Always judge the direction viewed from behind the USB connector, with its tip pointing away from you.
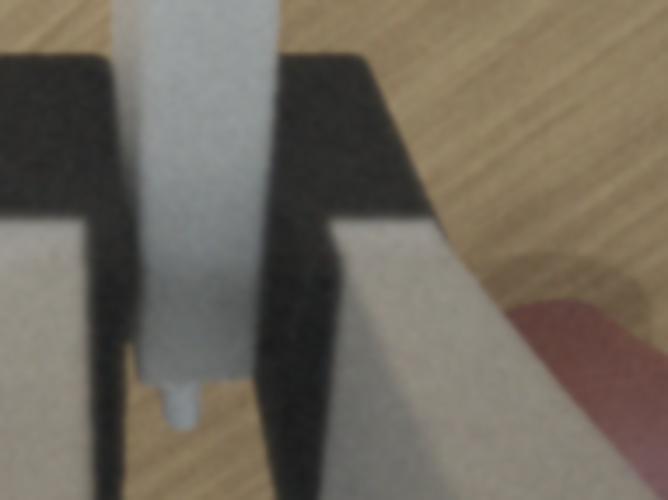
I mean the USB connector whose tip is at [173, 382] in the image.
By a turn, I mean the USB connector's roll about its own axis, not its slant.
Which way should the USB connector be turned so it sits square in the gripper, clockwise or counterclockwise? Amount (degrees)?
Clockwise, 4°
